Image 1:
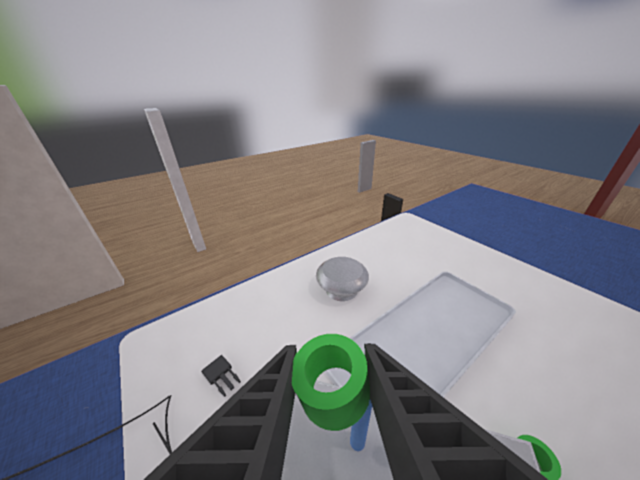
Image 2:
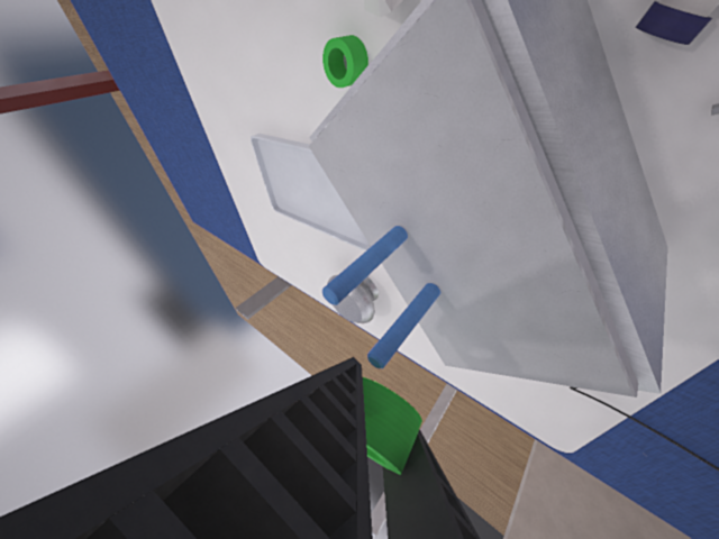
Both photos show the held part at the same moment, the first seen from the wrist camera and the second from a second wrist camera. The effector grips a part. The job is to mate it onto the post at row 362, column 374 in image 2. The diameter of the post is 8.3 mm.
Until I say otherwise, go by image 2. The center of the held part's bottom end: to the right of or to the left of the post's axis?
right

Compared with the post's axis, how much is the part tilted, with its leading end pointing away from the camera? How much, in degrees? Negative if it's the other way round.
-3

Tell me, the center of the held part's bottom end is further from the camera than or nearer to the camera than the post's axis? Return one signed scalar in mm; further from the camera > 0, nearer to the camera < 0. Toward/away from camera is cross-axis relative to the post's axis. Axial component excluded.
5.2

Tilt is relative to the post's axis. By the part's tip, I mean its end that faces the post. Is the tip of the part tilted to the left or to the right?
The tip is tilted to the left.

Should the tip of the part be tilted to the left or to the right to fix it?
The tip should be tilted to the right.
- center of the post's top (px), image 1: [363, 398]
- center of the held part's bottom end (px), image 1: [335, 389]
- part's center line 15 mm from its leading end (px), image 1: [329, 370]
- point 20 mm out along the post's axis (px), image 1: [367, 374]
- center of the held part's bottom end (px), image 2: [385, 399]
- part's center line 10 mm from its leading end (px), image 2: [372, 424]
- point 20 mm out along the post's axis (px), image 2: [340, 405]
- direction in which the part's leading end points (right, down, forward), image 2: [0.51, -0.67, 0.53]
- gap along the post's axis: 6.1 mm
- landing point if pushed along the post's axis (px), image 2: [394, 386]
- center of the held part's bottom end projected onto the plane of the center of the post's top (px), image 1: [334, 396]
